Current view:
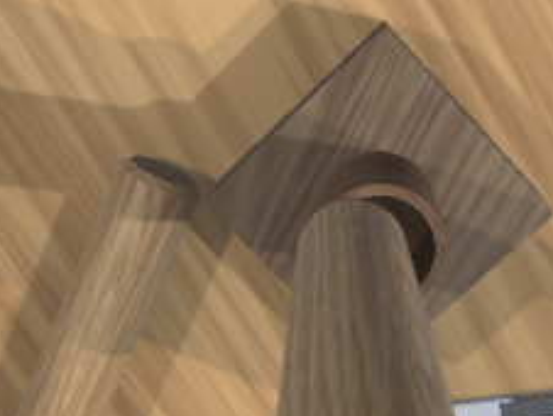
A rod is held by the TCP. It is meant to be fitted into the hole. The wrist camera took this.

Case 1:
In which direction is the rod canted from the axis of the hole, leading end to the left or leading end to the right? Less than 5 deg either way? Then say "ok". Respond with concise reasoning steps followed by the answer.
Leading end at (352, 250)
50 mm back along its center line: (359, 347)
If it were straight, that would be at (345, 346)
The difference has a component of 14.2 px to the right
At about 7.47 px/mm, that's 14.2 / 7.47 = 1.9 mm
Its tail end leans asin(1.9 / 50) = 2° that way, so its leading end points to the left
Answer: ok
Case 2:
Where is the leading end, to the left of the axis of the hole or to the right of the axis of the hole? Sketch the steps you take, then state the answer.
Leading end at (352, 250), hole at (380, 249)
Gap along the axis ≈ 0.7 mm
Pushed straight in, it lands at (352, 249)
Its miss has a component of 28.4 px to the left
Scale that way ≈ 5.48 px/mm
Offset = 28.4 / 5.48 = 5.2 mm
Answer: left
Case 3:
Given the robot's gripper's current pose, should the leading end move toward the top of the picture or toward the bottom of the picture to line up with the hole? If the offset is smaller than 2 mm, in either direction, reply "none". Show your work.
Leading end at (352, 250), hole at (380, 249)
Gap along the axis ≈ 0.7 mm
Pushed straight in, it lands at (352, 249)
Its miss has a component of 0.0 px toward the top of the picture
Scale that way ≈ 5.3 px/mm
Offset = 0.0 / 5.3 = 0.0 mm
Answer: none
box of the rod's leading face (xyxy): [308, 207, 395, 292]
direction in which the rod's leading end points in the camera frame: [-0.04, -0.29, 0.96]
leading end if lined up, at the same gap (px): (380, 250)
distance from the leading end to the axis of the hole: 5.2 mm
